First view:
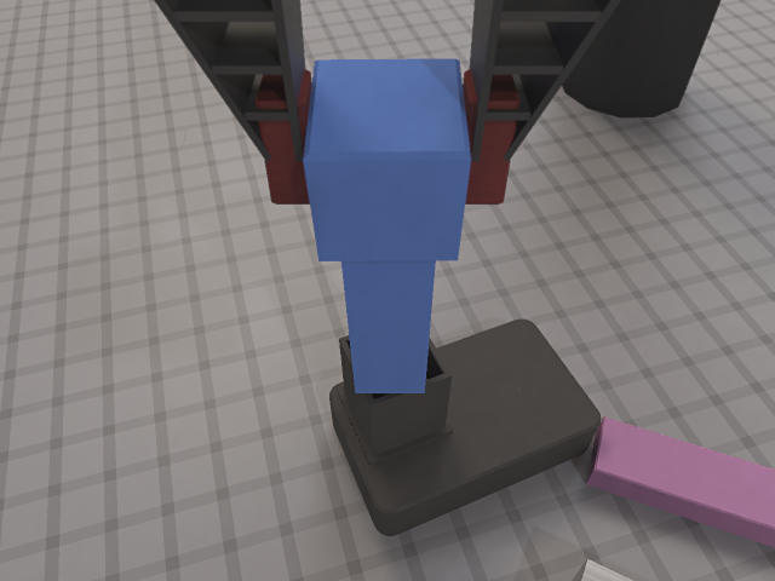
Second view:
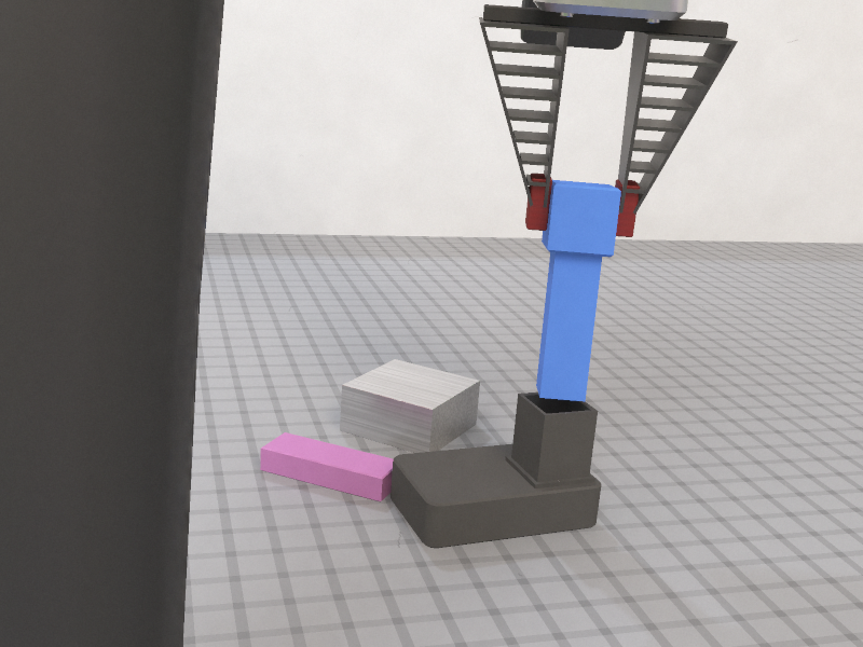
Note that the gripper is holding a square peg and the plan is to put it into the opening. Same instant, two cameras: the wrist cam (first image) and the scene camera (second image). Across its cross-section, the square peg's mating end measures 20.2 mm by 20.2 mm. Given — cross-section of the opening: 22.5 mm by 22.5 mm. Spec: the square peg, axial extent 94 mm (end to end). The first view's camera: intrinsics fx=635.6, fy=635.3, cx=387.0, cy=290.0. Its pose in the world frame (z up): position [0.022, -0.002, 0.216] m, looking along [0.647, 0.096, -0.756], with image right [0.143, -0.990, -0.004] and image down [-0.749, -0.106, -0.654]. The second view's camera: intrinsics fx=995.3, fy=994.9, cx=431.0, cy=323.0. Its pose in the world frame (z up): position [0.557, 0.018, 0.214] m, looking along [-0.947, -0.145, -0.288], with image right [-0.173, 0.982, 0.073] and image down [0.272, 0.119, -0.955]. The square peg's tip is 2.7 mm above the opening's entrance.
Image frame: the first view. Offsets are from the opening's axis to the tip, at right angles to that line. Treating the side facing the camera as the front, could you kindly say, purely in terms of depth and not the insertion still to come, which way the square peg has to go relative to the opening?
Toward the back
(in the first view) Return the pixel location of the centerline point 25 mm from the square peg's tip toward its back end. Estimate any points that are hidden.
(389, 316)
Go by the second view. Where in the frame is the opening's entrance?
(557, 402)
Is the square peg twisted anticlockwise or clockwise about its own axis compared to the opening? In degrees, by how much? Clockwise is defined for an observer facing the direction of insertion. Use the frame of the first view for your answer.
23 degrees clockwise
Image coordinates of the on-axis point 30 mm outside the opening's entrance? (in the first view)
(394, 293)
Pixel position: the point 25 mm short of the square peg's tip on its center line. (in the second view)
(566, 339)
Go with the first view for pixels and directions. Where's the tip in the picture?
(389, 362)
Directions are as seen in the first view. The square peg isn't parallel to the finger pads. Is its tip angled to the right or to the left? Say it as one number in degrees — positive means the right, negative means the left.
0
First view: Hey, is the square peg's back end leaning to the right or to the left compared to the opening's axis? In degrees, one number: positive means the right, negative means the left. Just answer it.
0
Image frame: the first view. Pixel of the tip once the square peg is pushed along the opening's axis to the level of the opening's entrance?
(389, 368)
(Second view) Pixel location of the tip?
(560, 393)
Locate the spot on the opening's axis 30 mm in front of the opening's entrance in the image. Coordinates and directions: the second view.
(564, 338)
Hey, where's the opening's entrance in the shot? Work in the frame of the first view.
(394, 356)
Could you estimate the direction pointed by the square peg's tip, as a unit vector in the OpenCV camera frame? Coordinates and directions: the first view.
[0.01, 0.59, 0.81]
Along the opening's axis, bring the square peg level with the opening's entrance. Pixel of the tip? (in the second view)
(559, 398)
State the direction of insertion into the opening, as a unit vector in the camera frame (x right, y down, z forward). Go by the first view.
[0.00, 0.65, 0.76]
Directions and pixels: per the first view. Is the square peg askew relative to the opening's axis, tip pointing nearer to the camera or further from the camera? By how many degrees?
5 degrees further
